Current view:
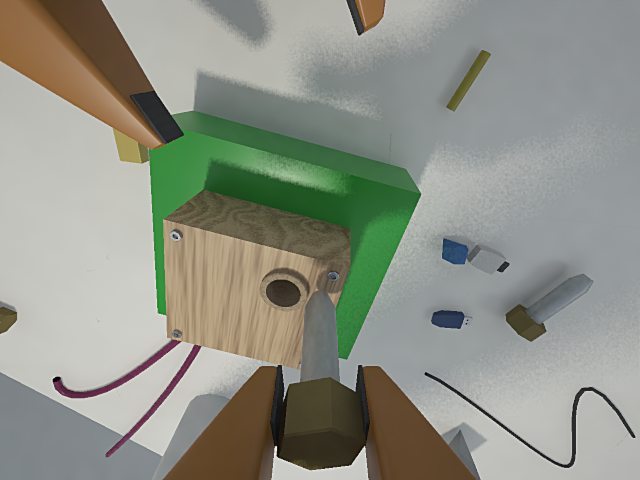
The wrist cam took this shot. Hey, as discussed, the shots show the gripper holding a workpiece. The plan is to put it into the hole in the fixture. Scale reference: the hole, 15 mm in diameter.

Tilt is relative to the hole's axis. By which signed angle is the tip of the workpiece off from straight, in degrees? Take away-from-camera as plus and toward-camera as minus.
-2°

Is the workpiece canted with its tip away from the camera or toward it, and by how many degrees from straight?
Tip toward the camera, 2°

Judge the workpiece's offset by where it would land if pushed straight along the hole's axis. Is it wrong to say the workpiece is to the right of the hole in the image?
No

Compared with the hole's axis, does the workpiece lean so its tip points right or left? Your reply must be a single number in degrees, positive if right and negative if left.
-6

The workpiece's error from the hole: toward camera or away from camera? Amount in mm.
Toward camera, 4.3 mm.

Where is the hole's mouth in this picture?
(283, 293)

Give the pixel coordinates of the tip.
(320, 296)

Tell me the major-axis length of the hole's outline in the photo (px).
35

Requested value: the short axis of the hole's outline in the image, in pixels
27

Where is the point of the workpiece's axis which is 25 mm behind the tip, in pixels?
(320, 348)

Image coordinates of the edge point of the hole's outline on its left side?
(265, 289)

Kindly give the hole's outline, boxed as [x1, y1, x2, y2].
[265, 279, 300, 307]

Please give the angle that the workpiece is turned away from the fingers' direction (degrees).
0

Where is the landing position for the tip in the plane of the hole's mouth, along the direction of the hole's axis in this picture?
(320, 293)

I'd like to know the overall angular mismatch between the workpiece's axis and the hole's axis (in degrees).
6
